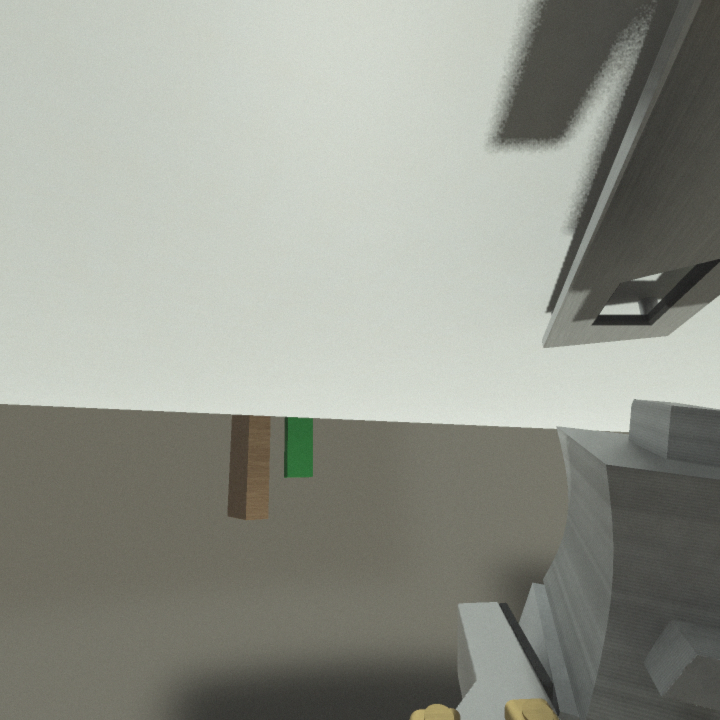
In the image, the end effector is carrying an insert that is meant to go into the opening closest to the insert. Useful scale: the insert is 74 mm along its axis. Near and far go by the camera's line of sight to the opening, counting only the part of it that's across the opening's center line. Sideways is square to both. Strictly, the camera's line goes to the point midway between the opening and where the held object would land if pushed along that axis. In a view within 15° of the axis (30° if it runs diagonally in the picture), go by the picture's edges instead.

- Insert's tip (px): (677, 404)
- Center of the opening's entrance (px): (641, 302)
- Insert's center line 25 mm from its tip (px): (668, 520)
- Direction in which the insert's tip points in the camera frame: [0.09, -1.00, 0.01]

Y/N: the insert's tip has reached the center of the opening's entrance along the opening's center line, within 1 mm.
No
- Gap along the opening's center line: 25.6 mm
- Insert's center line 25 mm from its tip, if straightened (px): (705, 528)
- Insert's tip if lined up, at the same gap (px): (664, 408)
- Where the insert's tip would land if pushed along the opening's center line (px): (653, 294)

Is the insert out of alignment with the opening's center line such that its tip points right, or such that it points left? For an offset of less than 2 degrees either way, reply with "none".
Right

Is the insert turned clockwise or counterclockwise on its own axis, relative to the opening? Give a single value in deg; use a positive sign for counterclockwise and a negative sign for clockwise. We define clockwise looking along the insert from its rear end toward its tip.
+1

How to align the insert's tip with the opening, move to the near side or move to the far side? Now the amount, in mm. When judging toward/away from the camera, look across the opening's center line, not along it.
3.9 mm to the far side

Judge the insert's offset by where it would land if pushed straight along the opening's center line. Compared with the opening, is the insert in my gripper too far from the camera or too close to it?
It's too close to the camera.

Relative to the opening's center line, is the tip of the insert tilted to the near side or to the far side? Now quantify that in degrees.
9 degrees to the near side

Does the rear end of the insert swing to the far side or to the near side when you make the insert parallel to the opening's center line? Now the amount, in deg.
9 degrees to the near side
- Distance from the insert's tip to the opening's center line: 4.6 mm
